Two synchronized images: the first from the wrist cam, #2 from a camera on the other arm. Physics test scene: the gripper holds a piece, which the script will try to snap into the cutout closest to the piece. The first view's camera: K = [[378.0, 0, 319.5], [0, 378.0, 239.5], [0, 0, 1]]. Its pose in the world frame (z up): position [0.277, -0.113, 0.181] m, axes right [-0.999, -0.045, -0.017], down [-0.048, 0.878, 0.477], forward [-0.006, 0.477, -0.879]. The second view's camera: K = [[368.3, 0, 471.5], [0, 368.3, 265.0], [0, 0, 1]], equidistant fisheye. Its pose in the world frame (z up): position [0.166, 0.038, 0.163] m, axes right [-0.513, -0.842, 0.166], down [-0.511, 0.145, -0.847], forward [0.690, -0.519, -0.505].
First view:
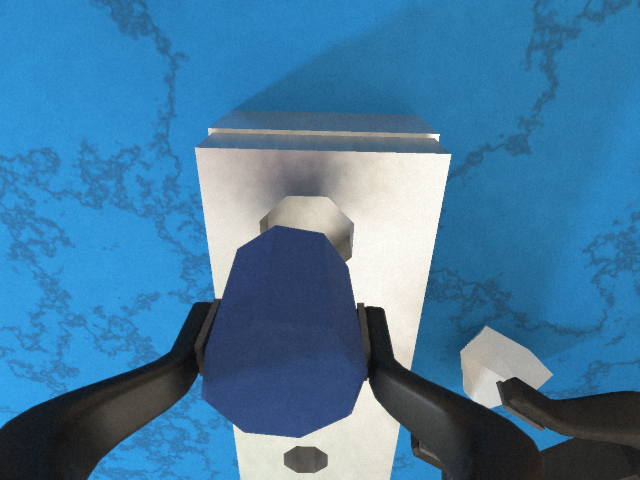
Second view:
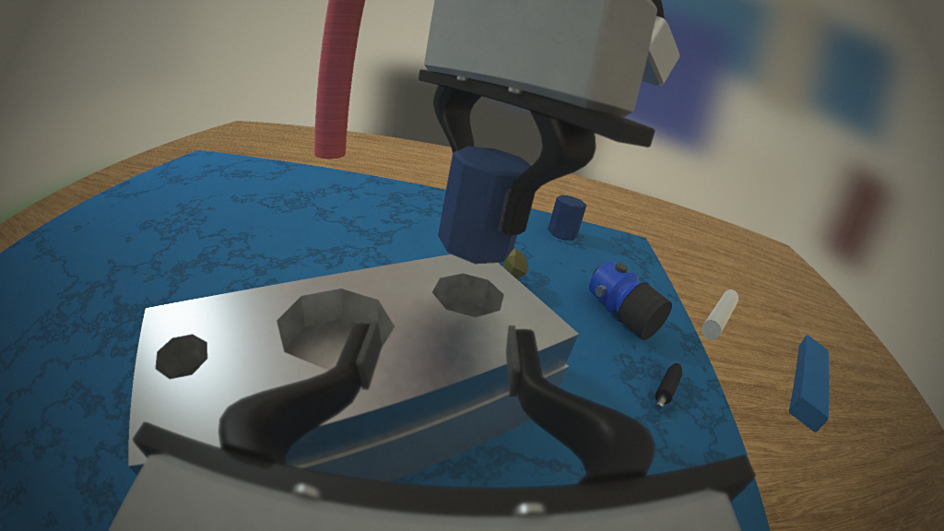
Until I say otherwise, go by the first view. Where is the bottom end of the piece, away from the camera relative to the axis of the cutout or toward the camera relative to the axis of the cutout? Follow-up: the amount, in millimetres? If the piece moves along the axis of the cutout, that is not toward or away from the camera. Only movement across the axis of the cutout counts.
Toward, 0.8 mm

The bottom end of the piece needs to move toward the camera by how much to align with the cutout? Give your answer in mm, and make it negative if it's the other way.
-0.8

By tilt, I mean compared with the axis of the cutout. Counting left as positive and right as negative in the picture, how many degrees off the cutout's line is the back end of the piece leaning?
-3°

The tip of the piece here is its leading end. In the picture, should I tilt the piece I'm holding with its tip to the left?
No

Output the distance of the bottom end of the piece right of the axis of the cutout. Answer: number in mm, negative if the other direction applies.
-3.9

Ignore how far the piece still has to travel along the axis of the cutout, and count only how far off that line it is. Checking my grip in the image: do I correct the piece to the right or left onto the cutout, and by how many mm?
Right, 3.9 mm
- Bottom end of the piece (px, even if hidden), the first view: [290, 274]
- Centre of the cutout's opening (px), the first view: [306, 239]
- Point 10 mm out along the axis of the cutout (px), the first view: [305, 254]
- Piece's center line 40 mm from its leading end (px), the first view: [283, 385]
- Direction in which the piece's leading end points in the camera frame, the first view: [-0.04, -0.48, 0.88]
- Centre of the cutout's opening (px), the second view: [468, 293]
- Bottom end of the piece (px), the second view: [475, 244]
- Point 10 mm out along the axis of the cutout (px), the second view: [472, 276]
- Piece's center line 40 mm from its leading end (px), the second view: [495, 160]
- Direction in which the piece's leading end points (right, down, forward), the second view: [-0.19, 0.82, 0.54]
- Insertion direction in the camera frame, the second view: [-0.17, 0.85, 0.50]
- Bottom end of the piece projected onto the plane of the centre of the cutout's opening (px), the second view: [466, 288]
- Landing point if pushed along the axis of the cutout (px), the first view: [296, 236]

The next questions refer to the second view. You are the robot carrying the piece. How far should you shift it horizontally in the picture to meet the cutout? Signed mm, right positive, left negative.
+1.4 mm

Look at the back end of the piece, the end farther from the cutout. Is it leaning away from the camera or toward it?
Toward it

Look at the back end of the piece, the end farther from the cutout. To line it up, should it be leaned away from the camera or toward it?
Away
